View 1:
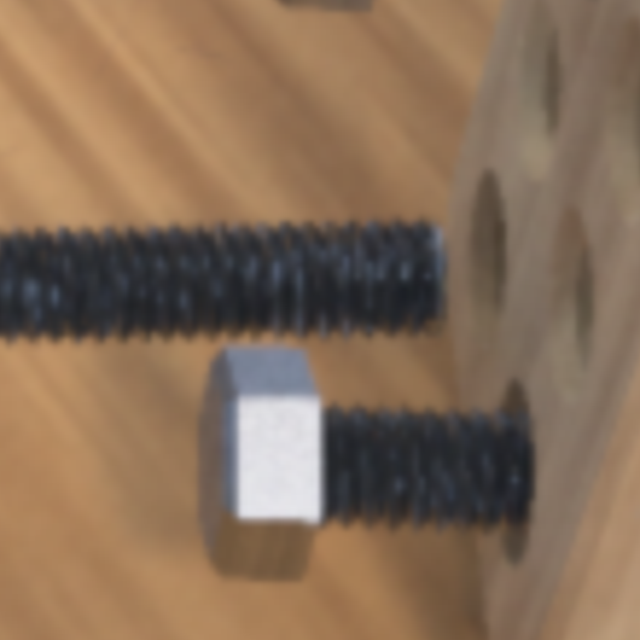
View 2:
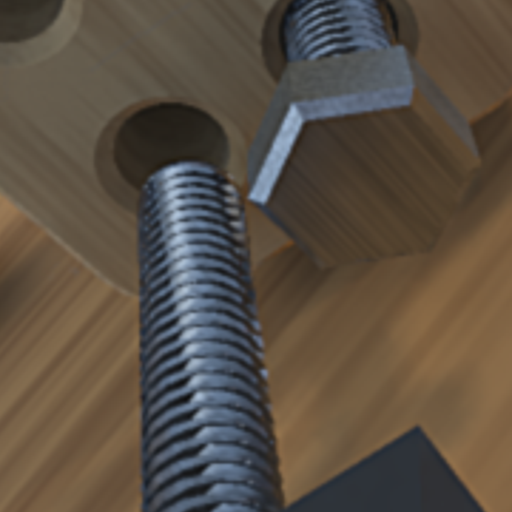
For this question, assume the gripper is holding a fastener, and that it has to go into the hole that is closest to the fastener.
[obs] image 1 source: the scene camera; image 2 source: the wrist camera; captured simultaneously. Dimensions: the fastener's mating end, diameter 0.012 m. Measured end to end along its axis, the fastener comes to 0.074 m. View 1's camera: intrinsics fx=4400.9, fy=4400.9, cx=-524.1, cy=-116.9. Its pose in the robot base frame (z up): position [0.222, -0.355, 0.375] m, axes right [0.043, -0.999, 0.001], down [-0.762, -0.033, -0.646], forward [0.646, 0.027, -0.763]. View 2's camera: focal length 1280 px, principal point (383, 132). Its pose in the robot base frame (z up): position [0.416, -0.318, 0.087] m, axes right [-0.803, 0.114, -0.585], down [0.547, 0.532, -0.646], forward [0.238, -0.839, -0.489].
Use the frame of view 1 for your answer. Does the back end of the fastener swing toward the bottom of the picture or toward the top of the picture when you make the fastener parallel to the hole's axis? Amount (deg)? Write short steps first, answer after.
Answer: Leading end at (436, 277)
30 mm back along its center line: (127, 284)
If it were straight, that would be at (126, 266)
The difference has a component of 17.1 px toward the bottom of the picture
At about 10.34 px/mm, that's 17.1 / 10.34 = 1.7 mm
Its back end leans asin(1.7 / 30) = 3° that way, so its leading end points toward the top of the picture
Answer: up, 3°
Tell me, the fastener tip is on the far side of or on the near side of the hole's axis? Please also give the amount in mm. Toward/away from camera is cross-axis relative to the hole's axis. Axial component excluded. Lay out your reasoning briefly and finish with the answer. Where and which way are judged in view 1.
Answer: View 1: leading end at (436, 277), hole at (486, 259)
View 2: leading end at (190, 202), hole at (171, 161)
Let g be the gap along the axis, d the offset away from view 1's camera, and s the offset downward in view 1
s ≈ 2.0 mm
In view 1 it looks 4.7 mm out along the axis: 0.98 g + 0.2 d = 4.7
In view 2 it looks 4.5 mm out along the axis: 0.55 g + 0.83 d - 0.11 s = 4.5
Solving: g = 4.2 mm, d = 2.9 mm
Answer: far side, 2.9 mm
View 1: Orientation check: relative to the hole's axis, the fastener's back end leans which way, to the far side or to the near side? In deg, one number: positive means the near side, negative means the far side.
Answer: +1
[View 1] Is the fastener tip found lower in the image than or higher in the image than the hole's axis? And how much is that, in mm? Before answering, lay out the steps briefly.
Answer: Leading end at (436, 277), hole at (486, 259)
Gap along the axis ≈ 4.2 mm
Pushed straight in, it lands at (480, 279)
Its miss has a component of 20.5 px toward the bottom of the picture
Scale that way ≈ 10.38 px/mm
Offset = 20.5 / 10.38 = 2.0 mm
Answer: lower, 2.0 mm
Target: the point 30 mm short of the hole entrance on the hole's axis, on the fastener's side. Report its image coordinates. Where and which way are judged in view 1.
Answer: (174, 248)
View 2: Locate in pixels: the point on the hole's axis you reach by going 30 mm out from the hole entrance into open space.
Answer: (163, 336)
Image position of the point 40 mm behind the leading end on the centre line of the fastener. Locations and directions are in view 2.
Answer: (209, 458)
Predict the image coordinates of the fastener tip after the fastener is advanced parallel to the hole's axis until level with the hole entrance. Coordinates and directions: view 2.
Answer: (191, 180)
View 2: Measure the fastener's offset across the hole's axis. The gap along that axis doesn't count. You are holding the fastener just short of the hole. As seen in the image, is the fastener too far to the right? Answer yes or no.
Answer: Yes
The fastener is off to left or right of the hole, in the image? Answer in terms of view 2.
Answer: Right
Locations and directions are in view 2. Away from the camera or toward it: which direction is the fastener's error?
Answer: Away from the camera.
